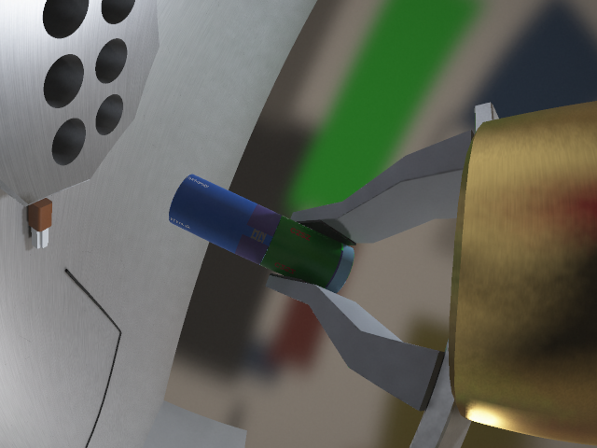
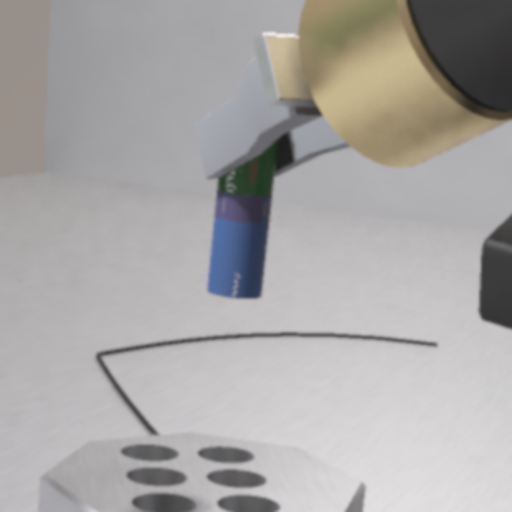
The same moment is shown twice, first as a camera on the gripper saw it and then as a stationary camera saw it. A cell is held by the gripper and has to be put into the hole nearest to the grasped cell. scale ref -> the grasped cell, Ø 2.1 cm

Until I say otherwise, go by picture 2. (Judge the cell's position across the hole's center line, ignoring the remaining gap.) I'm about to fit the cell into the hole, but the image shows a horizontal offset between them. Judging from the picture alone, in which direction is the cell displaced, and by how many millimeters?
Left, 1.8 mm.
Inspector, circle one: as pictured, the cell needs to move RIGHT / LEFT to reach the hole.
Right
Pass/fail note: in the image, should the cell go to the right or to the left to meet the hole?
To the right
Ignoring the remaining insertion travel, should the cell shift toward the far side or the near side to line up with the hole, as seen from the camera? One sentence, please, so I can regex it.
It should shift toward the near side.
